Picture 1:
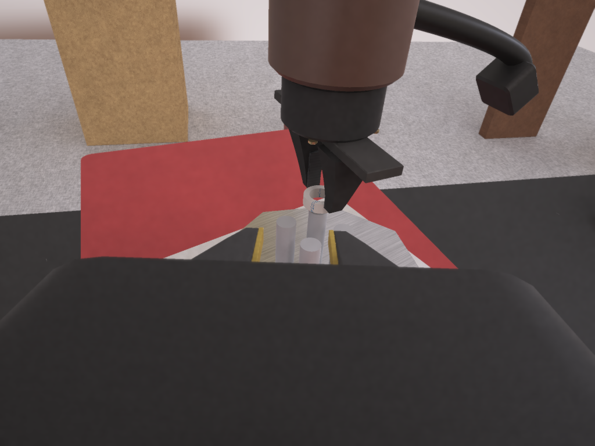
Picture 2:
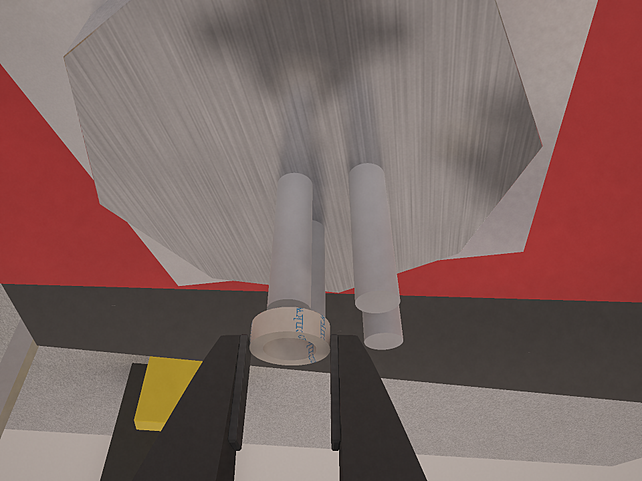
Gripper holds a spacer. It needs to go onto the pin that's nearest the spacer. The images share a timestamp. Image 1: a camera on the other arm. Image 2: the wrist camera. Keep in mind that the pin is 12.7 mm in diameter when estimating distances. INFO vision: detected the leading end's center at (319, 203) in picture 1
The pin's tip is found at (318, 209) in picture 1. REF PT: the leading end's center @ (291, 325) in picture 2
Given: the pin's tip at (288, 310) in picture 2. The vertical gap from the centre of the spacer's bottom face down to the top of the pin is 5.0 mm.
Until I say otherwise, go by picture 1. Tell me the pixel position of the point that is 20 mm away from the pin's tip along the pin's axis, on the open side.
(321, 183)
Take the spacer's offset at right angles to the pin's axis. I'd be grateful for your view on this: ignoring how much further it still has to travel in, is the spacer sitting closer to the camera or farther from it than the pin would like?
closer
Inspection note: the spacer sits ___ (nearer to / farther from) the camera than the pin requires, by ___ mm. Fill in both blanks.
Nearer to, 0.7 mm
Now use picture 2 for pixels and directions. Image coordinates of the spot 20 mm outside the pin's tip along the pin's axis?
(285, 377)
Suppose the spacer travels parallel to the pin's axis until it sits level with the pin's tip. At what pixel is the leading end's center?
(291, 310)
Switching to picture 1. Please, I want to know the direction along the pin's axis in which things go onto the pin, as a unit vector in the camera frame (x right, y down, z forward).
[-0.06, 0.78, 0.62]
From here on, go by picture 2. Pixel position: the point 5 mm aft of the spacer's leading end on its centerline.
(290, 341)
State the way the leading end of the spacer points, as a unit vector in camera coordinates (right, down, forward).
[0.00, -0.79, 0.62]
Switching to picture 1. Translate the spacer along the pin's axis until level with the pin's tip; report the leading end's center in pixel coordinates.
(319, 209)
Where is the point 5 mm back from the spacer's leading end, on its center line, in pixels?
(320, 197)
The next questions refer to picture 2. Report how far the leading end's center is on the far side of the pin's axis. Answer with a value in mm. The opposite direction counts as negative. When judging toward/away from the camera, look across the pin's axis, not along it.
-0.1
